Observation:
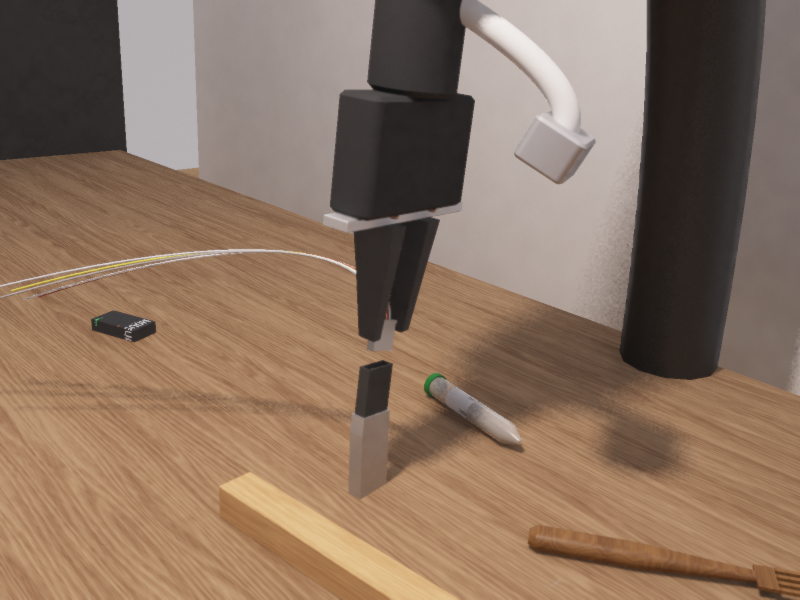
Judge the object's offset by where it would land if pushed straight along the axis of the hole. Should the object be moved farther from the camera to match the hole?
No

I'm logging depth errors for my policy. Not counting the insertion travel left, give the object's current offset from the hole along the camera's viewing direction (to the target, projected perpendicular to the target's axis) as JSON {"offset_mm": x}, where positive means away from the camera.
{"offset_mm": 12.1}

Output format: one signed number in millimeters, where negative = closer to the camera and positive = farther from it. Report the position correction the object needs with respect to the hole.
-12.1

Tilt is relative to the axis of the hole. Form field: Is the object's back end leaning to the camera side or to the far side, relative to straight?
The back end leans 10° to the far side.

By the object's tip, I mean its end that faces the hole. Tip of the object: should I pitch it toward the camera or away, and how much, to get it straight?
Away, 10°
